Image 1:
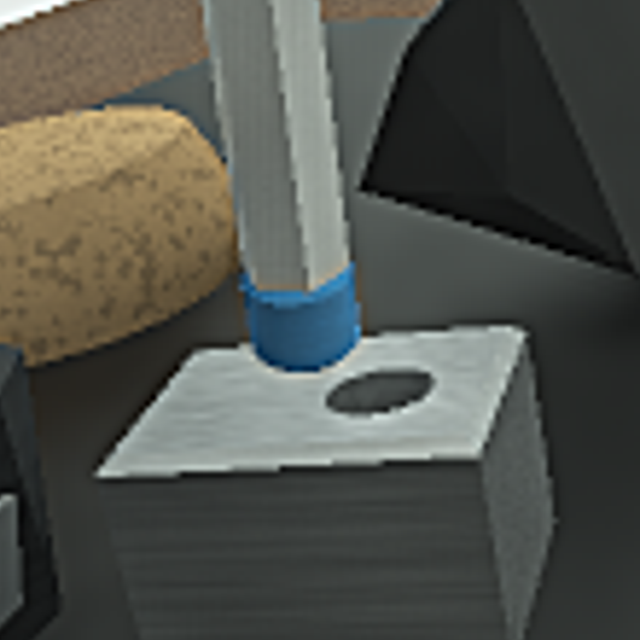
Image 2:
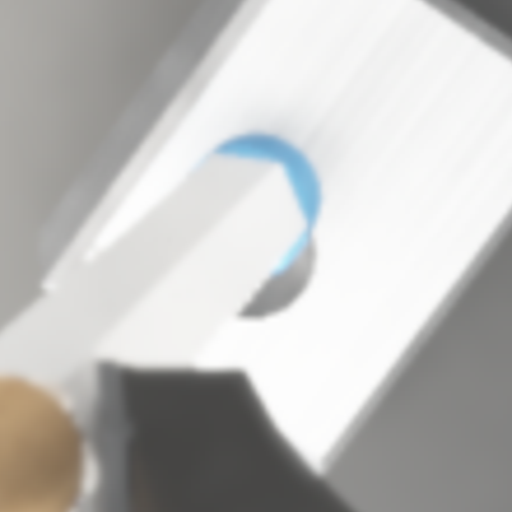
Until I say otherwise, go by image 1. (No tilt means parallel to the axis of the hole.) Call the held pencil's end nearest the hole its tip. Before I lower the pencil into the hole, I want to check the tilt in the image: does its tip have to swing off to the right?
Yes

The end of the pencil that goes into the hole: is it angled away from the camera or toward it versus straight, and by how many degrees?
Away from the camera, 14°

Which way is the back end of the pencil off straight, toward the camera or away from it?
Toward the camera, by 14°.

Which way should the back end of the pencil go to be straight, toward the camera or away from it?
Away from the camera, by 14°.

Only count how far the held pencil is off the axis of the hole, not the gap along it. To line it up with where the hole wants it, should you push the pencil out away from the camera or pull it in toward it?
Push out

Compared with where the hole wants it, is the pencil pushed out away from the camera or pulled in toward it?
Pulled in

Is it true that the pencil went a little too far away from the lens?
No

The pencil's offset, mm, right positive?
-6.2 mm

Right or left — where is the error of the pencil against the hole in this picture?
Left
